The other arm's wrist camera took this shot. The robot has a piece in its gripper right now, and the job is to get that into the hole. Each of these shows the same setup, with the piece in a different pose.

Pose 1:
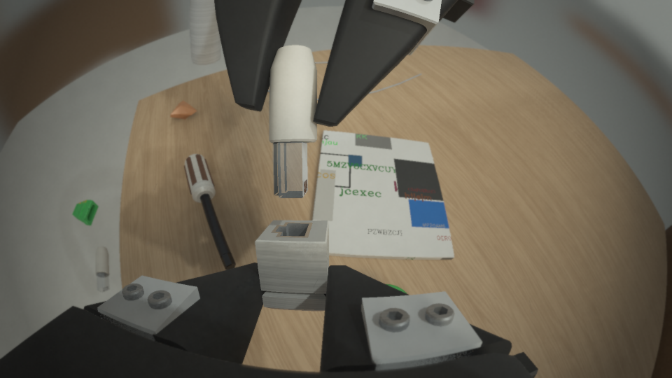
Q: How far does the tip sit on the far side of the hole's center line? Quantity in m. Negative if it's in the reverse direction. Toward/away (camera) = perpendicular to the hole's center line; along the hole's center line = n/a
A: 0.000

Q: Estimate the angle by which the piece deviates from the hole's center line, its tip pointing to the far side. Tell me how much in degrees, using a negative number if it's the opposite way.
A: 0
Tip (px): (294,194)
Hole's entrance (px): (295,229)
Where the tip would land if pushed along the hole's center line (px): (295,229)

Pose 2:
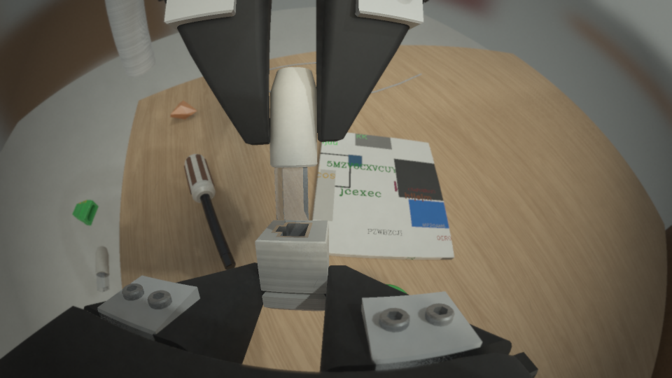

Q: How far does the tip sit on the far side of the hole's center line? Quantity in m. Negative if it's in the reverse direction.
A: 0.000

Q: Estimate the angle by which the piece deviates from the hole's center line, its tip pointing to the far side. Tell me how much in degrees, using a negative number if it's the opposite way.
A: 0
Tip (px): (295,216)
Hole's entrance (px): (295,229)
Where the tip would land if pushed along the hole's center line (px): (295,229)

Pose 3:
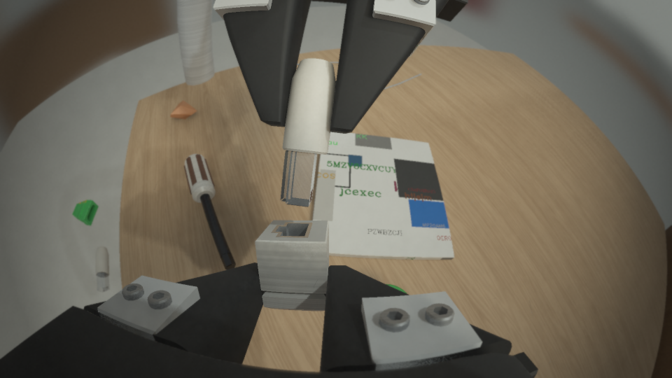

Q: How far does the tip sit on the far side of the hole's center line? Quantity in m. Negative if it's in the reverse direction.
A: 0.003

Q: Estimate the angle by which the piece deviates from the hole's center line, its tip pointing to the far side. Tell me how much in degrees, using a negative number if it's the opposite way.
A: 0
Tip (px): (299,201)
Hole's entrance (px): (295,229)
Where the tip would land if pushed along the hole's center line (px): (300,226)

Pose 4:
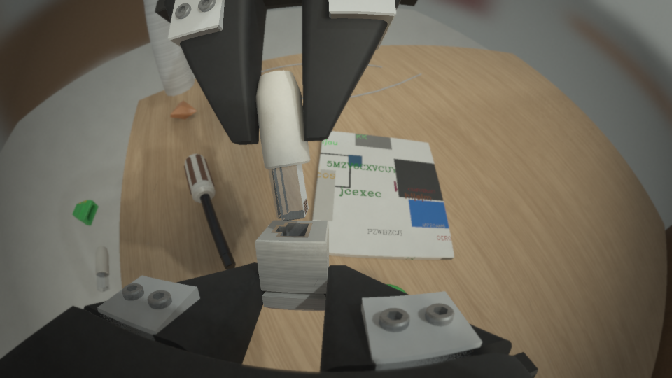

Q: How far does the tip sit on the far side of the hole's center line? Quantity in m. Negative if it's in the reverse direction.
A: 0.002

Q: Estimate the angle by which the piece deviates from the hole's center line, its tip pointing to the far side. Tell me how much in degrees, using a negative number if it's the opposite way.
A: -2
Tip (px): (296,214)
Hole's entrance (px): (295,229)
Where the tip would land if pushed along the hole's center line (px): (296,227)

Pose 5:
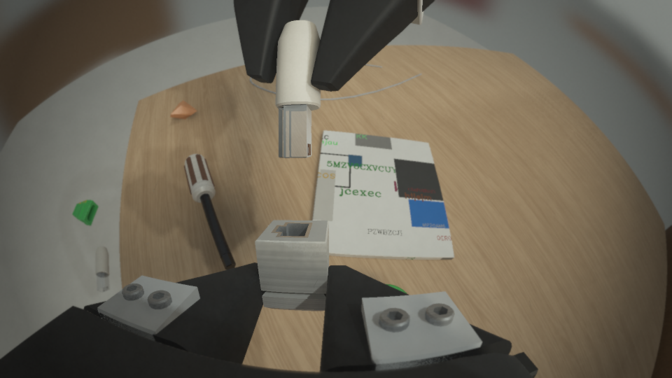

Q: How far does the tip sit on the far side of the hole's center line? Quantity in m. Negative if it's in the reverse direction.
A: 0.004

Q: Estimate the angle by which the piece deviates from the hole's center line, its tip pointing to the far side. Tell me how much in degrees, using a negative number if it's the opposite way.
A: 0
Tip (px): (298,157)
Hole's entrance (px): (295,229)
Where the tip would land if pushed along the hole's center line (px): (300,225)

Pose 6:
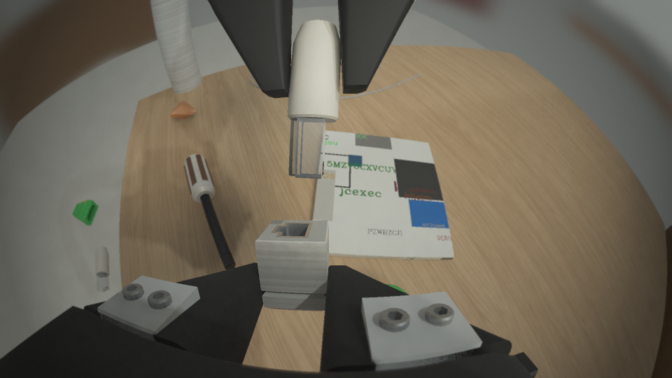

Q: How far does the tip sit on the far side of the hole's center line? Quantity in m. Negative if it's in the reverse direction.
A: -0.005
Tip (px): (310,175)
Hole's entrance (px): (295,229)
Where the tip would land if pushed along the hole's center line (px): (311,234)
